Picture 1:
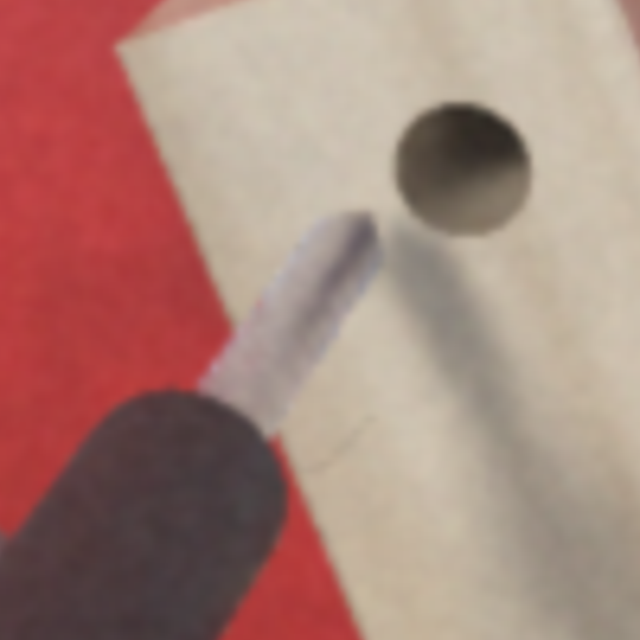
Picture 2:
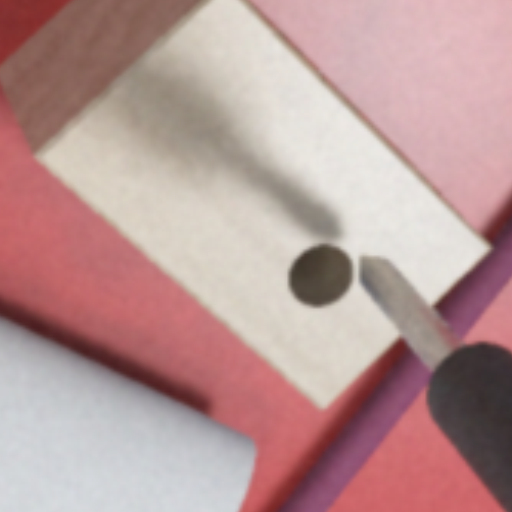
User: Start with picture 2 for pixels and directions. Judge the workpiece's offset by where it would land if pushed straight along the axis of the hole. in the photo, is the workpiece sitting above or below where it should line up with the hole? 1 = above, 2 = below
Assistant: 1
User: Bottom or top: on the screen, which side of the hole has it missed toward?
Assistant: top
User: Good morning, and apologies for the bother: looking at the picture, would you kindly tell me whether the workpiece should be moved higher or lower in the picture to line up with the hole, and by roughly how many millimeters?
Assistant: Lower, by 2 mm
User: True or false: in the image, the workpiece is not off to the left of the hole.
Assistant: True
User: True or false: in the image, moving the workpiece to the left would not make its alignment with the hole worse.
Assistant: True
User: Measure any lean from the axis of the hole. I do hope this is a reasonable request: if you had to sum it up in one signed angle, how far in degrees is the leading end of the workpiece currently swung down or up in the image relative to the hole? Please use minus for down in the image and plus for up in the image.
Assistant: -2°
